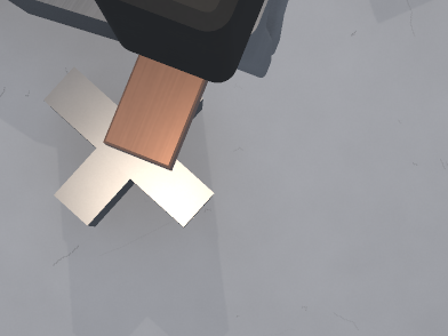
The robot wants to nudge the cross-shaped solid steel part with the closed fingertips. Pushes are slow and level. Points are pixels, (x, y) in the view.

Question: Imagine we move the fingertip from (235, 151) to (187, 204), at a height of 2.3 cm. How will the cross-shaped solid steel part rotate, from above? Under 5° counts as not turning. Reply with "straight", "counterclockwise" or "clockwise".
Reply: clockwise
